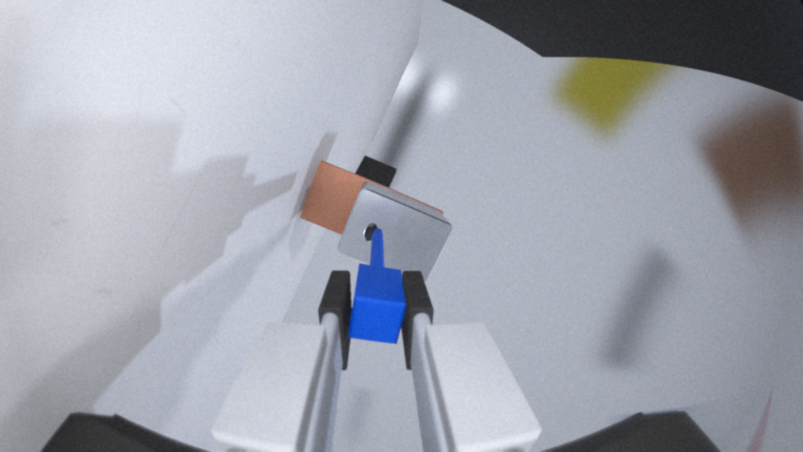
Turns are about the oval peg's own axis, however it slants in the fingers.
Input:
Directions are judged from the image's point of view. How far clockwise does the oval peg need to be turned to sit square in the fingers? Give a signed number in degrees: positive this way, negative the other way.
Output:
-10
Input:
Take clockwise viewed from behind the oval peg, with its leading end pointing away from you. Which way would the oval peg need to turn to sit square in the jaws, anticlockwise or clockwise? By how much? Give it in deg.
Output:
anticlockwise, 10 degrees
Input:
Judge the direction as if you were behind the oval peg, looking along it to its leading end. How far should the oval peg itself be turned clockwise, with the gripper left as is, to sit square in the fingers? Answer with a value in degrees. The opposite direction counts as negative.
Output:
-10
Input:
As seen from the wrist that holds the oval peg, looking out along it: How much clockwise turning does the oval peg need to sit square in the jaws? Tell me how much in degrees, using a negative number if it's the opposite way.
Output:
-10
